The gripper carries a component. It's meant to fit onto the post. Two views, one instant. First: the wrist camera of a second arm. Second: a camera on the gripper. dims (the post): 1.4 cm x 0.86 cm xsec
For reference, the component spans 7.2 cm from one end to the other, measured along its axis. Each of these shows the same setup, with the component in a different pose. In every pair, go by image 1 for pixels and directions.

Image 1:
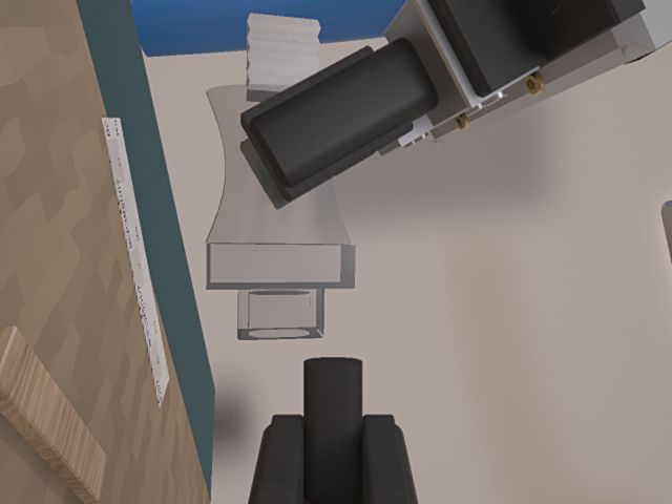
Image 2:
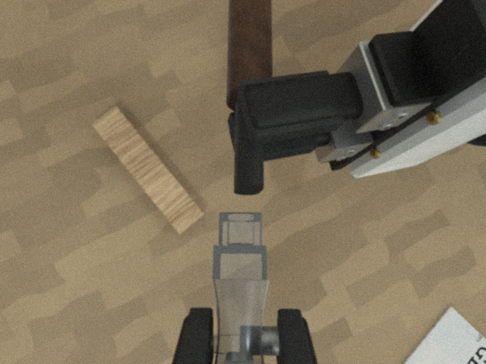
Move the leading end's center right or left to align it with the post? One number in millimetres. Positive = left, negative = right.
-13
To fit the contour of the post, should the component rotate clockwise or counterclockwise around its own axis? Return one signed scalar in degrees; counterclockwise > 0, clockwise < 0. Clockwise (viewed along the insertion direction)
-11.1
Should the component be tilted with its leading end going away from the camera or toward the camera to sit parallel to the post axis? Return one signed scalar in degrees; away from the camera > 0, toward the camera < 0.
-0.1
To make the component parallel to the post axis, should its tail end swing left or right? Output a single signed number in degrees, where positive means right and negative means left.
-0.8
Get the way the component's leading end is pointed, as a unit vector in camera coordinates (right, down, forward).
[-0.01, 1.00, 0.03]
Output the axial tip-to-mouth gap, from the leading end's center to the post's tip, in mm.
7 mm

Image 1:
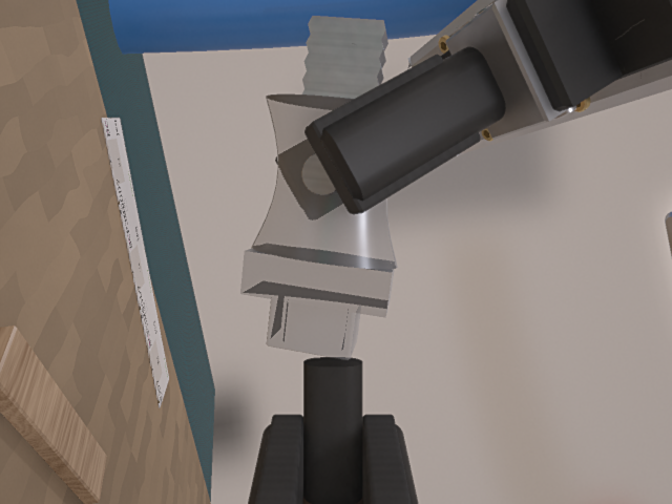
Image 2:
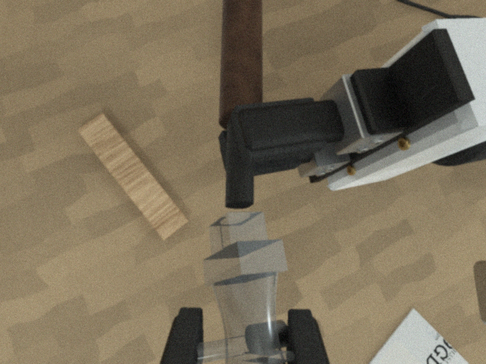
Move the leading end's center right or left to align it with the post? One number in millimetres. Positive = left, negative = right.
-5
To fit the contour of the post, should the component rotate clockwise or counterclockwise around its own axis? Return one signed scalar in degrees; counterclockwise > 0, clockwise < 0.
9.5
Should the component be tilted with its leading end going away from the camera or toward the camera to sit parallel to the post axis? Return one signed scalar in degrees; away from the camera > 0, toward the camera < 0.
-6.9
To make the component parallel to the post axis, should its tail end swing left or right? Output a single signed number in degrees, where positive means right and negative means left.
-6.6
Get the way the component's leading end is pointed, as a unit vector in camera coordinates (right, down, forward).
[-0.12, 0.98, 0.14]
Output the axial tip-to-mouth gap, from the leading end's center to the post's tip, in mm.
4 mm

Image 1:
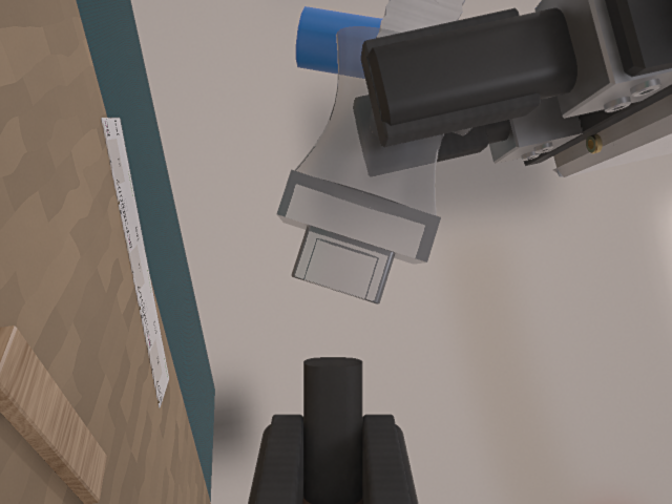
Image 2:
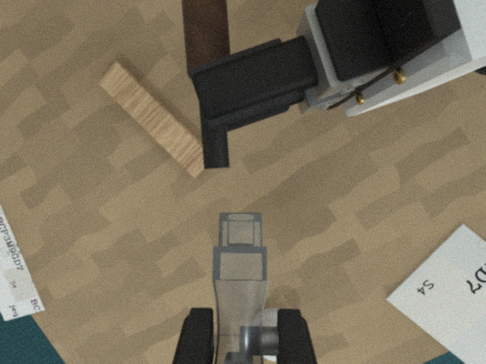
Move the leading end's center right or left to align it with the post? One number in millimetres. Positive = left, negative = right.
0
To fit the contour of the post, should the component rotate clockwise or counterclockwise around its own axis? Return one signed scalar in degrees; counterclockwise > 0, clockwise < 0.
0.0
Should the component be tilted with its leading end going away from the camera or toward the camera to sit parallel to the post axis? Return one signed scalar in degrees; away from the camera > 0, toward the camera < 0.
4.9
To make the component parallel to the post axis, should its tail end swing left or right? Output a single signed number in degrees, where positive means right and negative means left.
-17.7
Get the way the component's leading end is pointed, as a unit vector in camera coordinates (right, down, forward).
[-0.30, 0.95, -0.06]
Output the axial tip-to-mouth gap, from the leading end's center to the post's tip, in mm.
18 mm

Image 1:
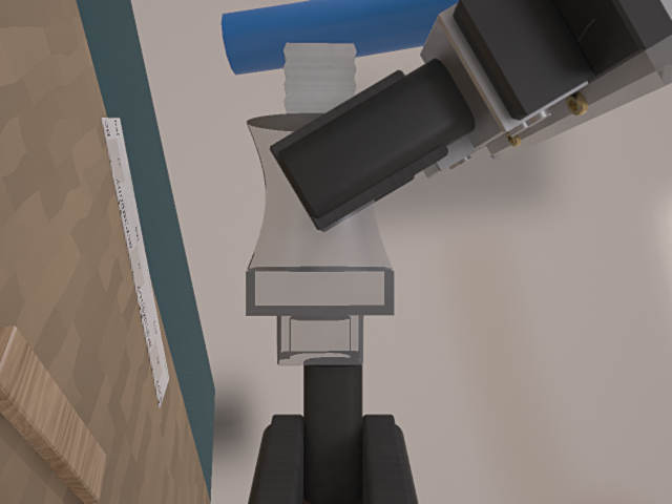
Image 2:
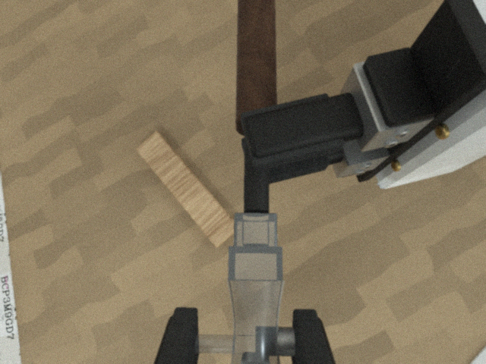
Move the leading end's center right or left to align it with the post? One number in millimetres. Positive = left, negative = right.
-3
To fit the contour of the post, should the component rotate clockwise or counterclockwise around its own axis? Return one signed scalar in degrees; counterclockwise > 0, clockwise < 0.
-1.9
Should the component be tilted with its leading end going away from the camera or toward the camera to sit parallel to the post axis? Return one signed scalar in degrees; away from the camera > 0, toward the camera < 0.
0.0
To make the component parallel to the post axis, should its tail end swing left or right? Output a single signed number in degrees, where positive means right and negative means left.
0.0
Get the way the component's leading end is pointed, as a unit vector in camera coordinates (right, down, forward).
[0.00, 1.00, 0.02]
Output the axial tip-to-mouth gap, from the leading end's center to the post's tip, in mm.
1 mm

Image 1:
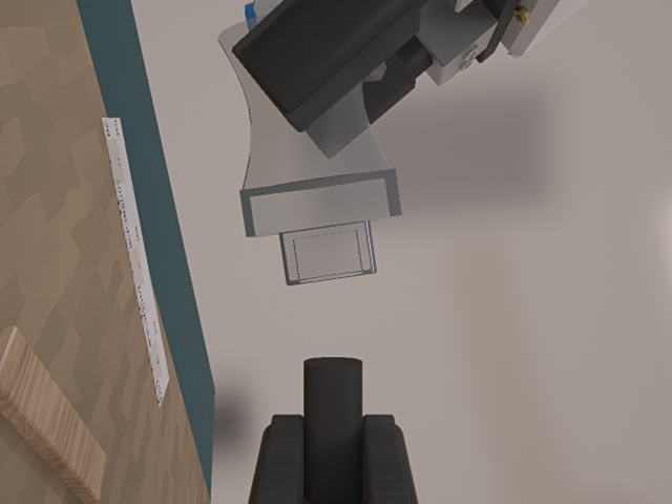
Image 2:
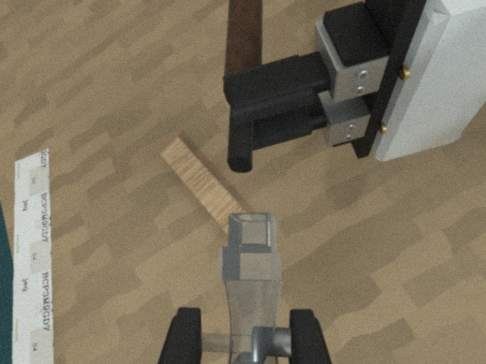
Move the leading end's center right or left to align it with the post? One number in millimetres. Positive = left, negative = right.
0
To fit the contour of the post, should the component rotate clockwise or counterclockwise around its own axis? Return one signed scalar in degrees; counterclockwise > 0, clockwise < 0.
-2.1
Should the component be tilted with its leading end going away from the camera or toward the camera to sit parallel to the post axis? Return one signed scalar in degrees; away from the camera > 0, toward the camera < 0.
0.1
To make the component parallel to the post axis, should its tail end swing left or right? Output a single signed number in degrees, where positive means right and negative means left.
8.2
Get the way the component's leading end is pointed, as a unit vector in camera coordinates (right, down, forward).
[0.14, 0.99, 0.02]
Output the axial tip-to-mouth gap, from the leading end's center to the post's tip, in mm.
20 mm
